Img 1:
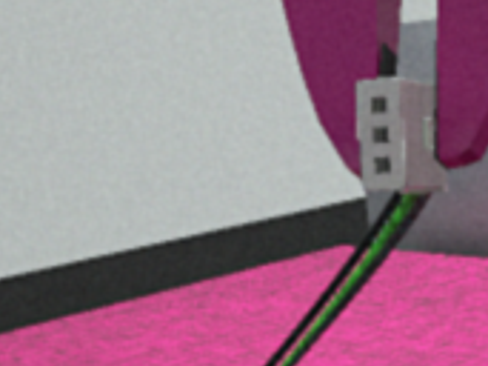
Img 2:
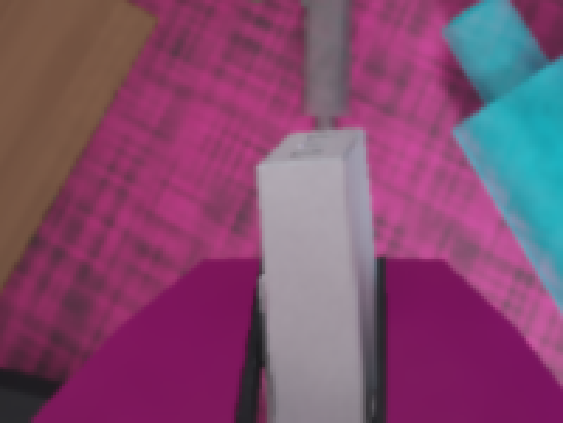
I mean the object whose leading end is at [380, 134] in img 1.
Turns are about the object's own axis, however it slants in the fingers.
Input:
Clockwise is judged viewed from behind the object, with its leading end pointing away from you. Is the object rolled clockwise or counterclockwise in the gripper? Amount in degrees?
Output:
Counterclockwise, 5 deg

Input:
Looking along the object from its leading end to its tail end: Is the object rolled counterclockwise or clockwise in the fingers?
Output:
Clockwise

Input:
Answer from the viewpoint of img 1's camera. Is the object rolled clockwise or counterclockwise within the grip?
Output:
Clockwise
